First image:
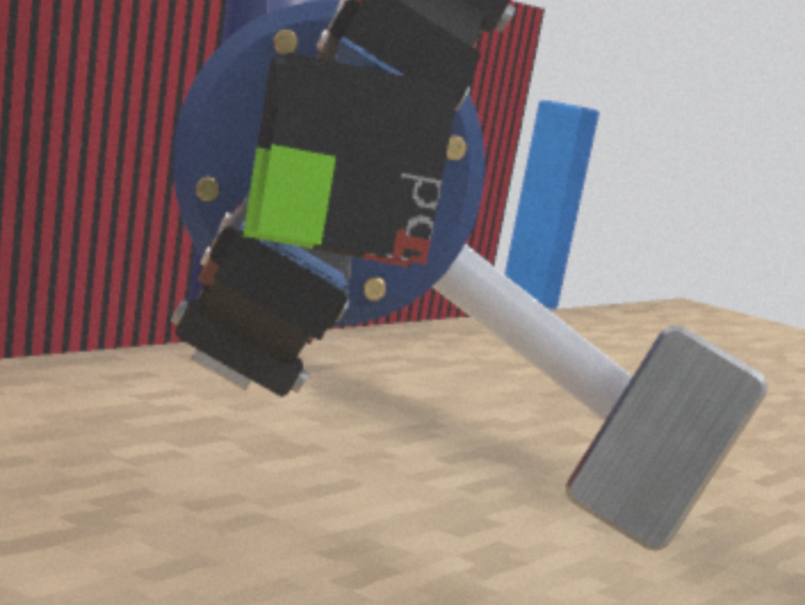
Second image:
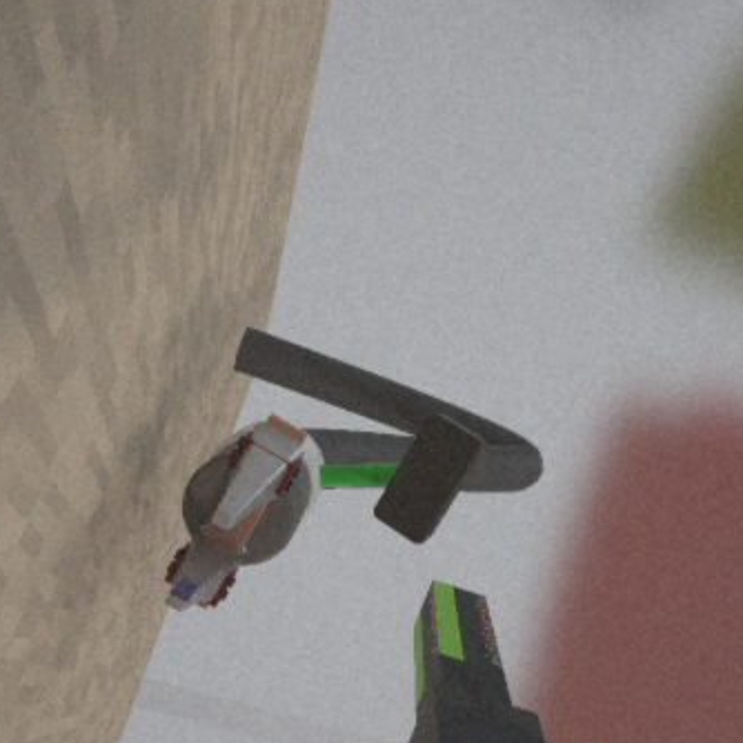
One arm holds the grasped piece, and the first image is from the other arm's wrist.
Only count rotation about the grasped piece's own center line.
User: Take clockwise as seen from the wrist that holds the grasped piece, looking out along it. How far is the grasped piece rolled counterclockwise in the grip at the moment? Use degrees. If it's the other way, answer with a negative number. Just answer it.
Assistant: -20
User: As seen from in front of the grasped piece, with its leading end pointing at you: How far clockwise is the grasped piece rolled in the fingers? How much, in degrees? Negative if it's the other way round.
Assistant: -20
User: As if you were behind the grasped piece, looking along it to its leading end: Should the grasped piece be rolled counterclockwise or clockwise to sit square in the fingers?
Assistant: Counterclockwise
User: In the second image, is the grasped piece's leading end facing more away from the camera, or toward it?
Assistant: Away
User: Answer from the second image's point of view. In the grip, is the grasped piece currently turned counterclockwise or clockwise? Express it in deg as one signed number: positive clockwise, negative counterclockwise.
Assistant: 20
